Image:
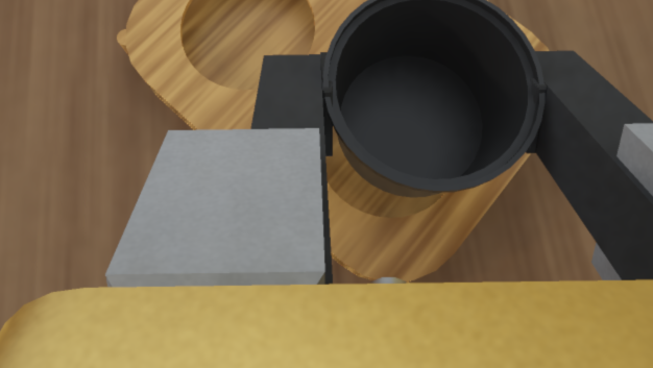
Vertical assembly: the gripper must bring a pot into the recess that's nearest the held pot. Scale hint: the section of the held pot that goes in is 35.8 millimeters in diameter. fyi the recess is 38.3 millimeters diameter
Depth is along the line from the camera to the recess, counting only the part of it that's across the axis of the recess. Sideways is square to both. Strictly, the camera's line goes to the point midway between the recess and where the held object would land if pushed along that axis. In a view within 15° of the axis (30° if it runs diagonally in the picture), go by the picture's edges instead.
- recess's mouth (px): [388, 143]
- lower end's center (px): [410, 122]
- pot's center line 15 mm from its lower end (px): [420, 102]
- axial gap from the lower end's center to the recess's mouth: 16 mm
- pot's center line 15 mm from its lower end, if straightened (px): [422, 103]
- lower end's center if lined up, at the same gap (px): [396, 128]
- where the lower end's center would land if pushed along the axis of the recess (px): [400, 138]
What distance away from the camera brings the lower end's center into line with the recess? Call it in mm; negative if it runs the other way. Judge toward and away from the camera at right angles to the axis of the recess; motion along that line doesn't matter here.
-3
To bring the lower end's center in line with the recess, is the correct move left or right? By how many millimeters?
left, 2 mm
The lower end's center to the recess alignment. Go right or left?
left
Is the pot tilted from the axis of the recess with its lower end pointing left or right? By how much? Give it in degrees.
right, 1 degree
